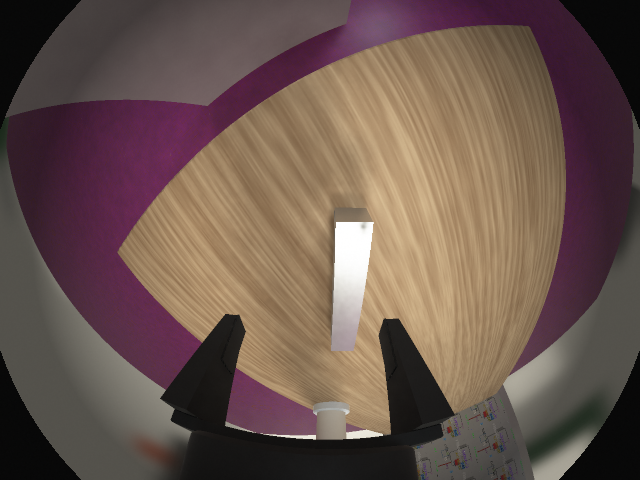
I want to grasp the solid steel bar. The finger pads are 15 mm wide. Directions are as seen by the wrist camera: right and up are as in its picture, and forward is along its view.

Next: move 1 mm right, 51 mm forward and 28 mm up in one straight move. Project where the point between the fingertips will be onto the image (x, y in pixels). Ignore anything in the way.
[315, 264]

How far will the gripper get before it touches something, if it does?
All the way

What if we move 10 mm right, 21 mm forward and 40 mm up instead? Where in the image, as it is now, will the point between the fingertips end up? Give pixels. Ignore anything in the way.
[328, 250]

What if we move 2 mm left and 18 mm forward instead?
[307, 315]

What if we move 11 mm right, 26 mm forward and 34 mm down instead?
[329, 356]
